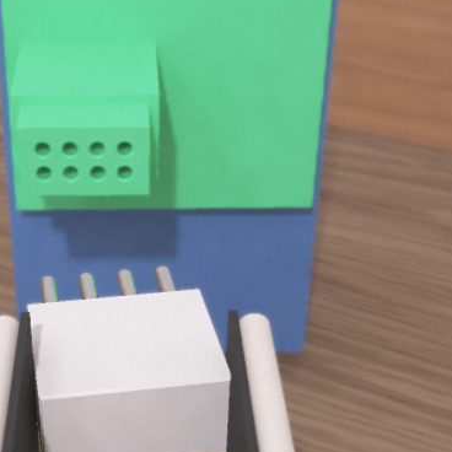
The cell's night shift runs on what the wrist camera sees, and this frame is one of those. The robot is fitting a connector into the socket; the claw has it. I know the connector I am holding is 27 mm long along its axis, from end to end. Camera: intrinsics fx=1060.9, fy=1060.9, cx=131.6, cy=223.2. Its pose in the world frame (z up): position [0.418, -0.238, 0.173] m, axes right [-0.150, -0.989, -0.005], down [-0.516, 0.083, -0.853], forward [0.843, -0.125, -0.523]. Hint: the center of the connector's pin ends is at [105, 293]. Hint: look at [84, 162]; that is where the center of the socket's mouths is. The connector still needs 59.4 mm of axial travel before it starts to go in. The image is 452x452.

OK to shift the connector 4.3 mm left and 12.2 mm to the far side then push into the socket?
Not yet. Swing the connector's rear end 8° left and 2° to the far side, pivoting on its tip. Then make that move, and push it straight in.
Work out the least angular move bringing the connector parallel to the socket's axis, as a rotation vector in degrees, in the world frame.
[0, -1, -8]
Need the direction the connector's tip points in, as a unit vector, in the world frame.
[1.00, 0.00, -0.03]
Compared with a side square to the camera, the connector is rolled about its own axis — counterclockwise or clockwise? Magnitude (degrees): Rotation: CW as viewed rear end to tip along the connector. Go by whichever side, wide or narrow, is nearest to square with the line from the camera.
10° clockwise
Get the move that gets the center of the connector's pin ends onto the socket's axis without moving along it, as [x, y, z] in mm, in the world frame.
[0.7, 5.0, -11.9]
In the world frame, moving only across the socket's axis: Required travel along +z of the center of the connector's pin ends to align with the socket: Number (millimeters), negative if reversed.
-11.9
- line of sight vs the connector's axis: 34°
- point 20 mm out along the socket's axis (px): [80, 217]
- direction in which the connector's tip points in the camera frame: [-0.15, -0.49, 0.86]
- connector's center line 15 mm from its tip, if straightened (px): [103, 365]
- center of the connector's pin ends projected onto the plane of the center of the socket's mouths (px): [110, 103]
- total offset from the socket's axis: 12.9 mm
